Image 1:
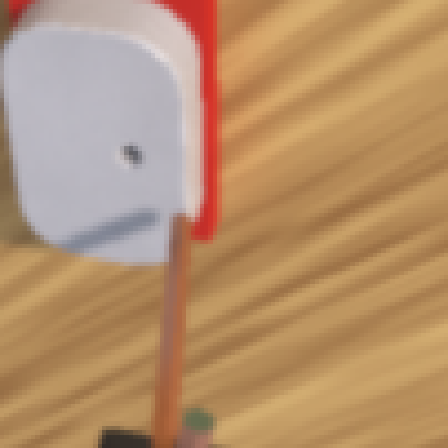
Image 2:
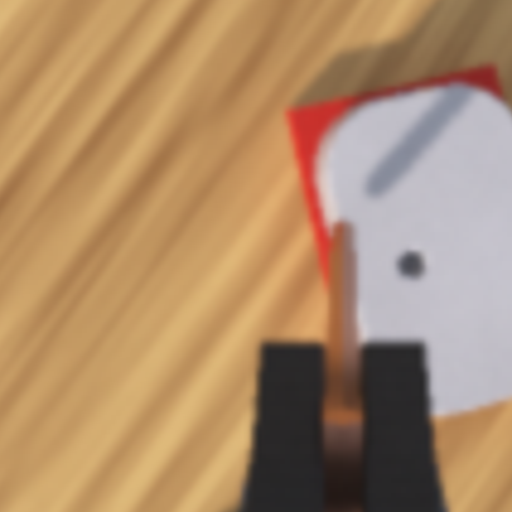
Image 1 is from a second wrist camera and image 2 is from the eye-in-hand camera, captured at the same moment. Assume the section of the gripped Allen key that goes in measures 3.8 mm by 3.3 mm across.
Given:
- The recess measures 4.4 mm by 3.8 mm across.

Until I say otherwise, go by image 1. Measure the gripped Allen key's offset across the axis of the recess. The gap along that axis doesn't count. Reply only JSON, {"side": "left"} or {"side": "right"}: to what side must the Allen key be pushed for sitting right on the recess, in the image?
{"side": "left"}
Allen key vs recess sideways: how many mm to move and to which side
10.9 mm, left
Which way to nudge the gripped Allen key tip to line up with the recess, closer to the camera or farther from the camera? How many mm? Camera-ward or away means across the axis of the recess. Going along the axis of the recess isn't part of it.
4.3 mm closer
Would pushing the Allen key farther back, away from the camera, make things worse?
Yes
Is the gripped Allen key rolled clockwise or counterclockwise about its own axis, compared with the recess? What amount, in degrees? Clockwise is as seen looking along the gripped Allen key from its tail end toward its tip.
Hard to tell from this view: somewhere between 18 degrees clockwise and 25 degrees counterclockwise. I'd look again from closer, or from another side.
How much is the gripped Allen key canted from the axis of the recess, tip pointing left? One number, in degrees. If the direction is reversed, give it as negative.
9
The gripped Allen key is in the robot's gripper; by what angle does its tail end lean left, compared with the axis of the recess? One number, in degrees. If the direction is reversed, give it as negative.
-9
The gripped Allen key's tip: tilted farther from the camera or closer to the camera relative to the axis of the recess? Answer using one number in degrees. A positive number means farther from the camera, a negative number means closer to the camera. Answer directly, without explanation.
13
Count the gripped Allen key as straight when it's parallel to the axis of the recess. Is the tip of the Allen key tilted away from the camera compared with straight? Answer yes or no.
yes
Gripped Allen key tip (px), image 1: [180, 221]
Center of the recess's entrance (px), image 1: [129, 157]
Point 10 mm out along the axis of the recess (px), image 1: [110, 200]
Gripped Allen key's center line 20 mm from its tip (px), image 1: [174, 301]
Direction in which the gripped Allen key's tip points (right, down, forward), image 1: [0.09, -0.62, 0.78]
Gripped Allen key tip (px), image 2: [342, 230]
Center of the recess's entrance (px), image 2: [412, 264]
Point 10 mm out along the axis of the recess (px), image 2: [429, 270]
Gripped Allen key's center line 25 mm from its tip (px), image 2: [342, 286]
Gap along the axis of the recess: 4.5 mm
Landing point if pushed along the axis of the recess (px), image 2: [337, 228]
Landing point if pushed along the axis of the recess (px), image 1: [188, 202]
